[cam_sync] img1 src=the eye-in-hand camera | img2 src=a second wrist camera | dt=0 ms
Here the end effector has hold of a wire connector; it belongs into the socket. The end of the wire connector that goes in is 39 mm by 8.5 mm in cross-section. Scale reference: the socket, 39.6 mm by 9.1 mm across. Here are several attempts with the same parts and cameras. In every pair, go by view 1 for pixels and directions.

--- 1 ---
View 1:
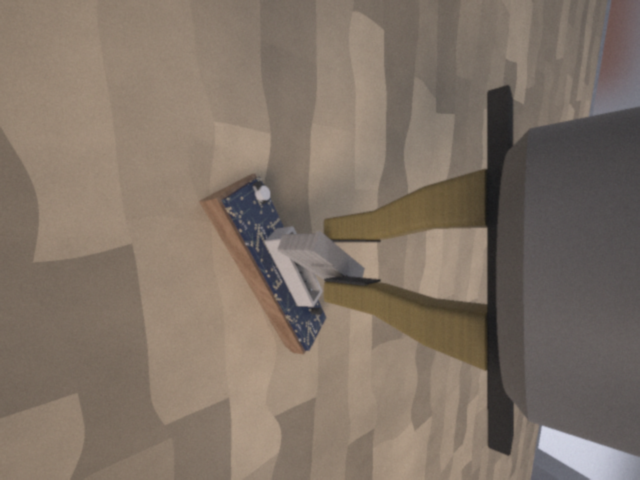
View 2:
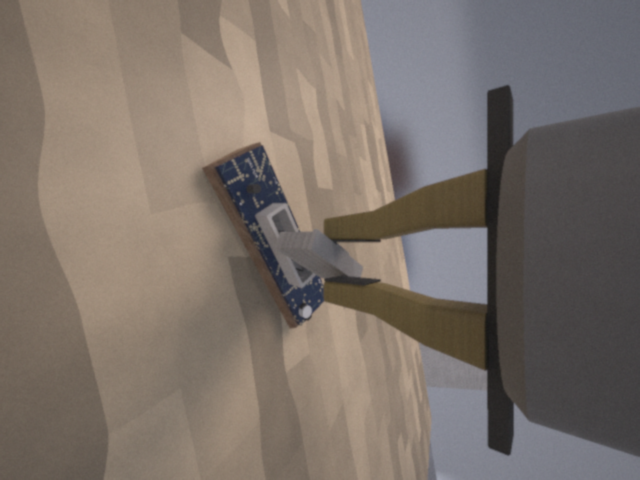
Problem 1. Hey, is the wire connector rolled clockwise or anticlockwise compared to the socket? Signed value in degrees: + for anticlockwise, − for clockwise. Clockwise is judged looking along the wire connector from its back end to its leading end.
31
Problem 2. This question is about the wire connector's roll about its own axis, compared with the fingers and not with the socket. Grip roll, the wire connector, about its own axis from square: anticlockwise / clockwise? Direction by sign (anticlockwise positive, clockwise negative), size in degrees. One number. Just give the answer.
-26
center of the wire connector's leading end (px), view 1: [305, 258]
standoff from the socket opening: 3.8 mm

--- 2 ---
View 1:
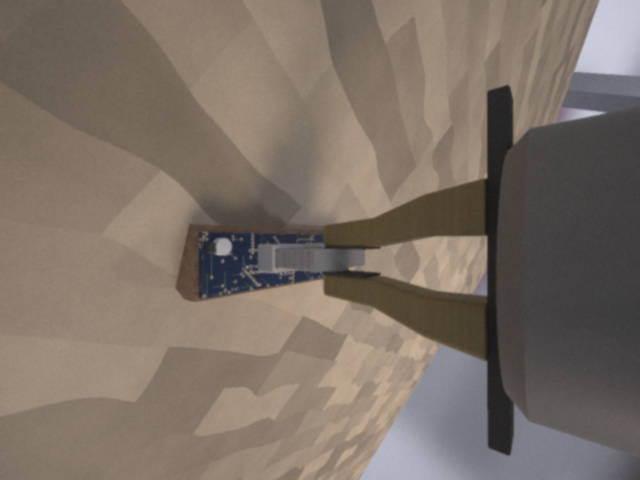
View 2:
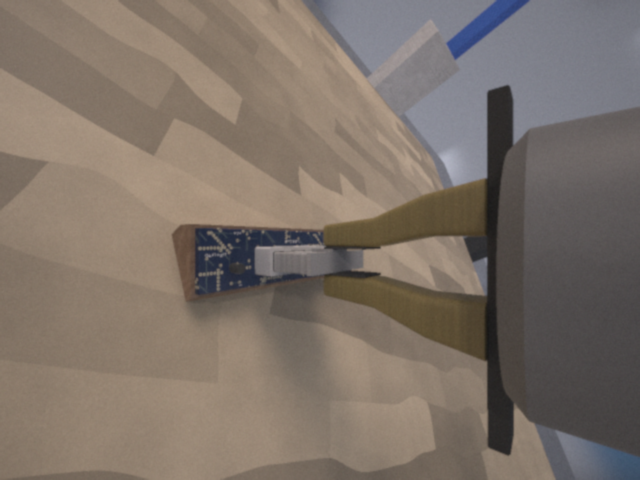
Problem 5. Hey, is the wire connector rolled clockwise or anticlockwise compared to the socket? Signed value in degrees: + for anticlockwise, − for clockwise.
0
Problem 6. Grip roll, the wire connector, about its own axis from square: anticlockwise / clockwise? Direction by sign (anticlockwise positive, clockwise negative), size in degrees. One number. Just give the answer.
0
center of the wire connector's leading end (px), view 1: [305, 256]
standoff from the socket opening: 0.2 mm

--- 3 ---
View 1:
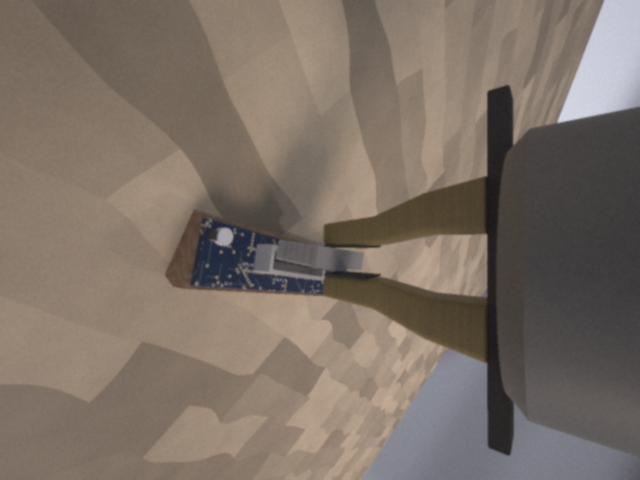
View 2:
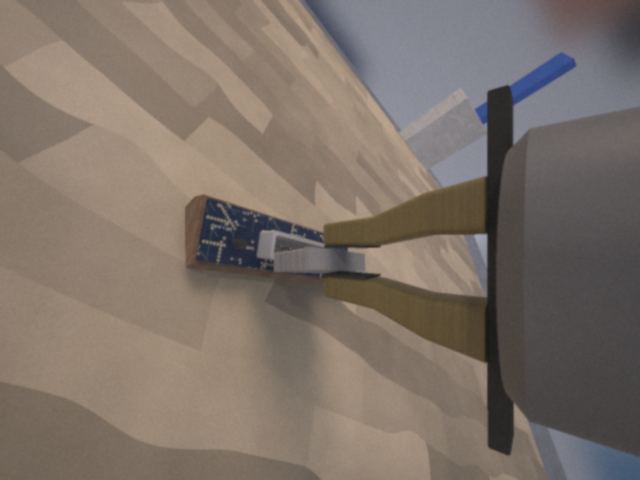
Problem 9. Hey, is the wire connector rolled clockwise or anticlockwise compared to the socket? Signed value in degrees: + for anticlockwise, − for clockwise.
5
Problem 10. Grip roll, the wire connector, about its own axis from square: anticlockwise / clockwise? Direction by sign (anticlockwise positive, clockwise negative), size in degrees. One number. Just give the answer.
-6
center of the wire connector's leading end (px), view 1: [304, 252]
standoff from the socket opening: 0.6 mm

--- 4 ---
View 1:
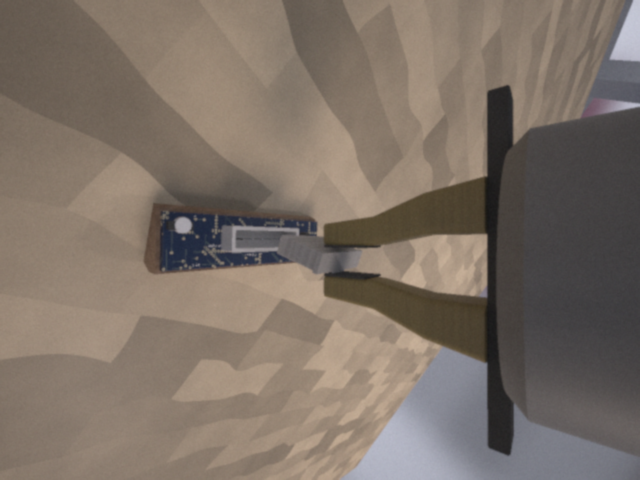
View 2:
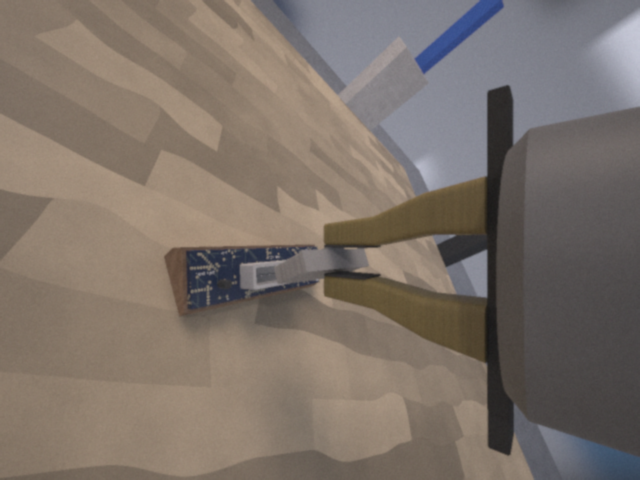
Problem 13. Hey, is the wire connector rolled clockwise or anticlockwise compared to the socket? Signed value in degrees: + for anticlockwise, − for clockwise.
-3
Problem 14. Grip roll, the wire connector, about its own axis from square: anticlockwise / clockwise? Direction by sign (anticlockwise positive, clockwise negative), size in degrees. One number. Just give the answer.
-1
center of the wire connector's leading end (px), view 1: [304, 243]
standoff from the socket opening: 21.4 mm
